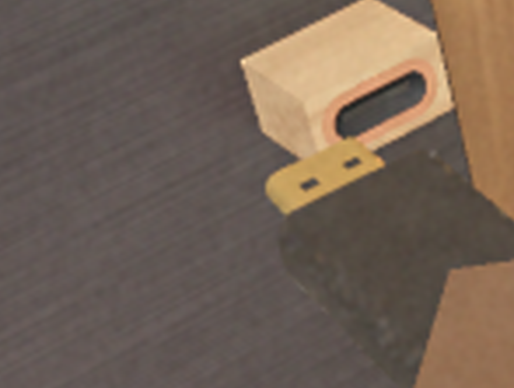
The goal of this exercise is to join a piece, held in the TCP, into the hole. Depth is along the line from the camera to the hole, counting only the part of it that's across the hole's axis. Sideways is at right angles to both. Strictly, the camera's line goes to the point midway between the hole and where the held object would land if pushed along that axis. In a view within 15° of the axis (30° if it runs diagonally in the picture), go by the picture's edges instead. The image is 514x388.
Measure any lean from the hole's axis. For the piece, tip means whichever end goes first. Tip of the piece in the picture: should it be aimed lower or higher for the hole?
lower

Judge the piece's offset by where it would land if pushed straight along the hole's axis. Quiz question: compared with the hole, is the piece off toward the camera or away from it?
Toward it

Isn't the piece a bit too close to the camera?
Yes

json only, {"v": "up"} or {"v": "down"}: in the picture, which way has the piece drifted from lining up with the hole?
{"v": "down"}

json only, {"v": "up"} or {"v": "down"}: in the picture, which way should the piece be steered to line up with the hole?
{"v": "up"}

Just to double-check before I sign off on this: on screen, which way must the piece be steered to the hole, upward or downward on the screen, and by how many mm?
Upward, 7.0 mm
